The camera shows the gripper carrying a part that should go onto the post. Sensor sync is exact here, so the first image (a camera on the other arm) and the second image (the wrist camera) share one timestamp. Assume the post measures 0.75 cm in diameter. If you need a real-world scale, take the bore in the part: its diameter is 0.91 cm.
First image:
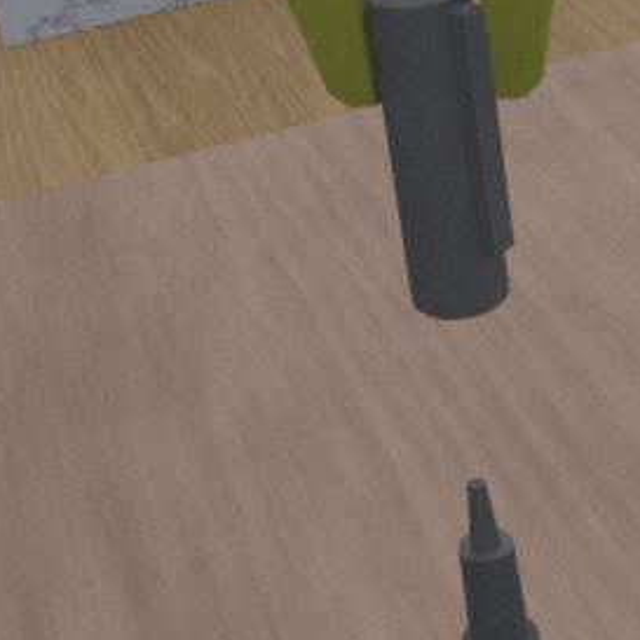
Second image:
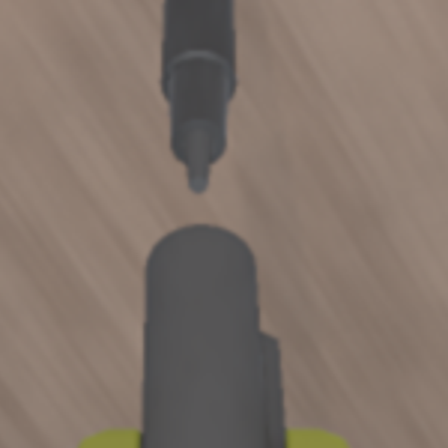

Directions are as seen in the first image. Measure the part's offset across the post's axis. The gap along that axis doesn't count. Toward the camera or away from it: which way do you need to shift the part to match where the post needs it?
Toward
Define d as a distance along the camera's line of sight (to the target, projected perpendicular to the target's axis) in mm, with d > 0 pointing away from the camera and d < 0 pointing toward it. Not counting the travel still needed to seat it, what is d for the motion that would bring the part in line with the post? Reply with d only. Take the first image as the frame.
-5
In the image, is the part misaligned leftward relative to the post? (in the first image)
No
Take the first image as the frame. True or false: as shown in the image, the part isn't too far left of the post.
True
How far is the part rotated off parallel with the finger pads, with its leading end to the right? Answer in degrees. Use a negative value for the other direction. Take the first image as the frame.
-1
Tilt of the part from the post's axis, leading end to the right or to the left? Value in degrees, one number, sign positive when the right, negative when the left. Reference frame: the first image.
-1
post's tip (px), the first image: (476, 483)
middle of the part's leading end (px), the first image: (460, 296)
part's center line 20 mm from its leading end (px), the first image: (438, 139)
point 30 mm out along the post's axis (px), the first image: (441, 259)
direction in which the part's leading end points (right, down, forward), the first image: [0.13, 0.90, 0.42]
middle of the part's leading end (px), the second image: (201, 268)
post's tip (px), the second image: (198, 185)
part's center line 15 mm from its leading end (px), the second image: (202, 363)
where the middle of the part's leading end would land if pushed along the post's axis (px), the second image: (201, 149)
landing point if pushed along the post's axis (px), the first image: (485, 459)
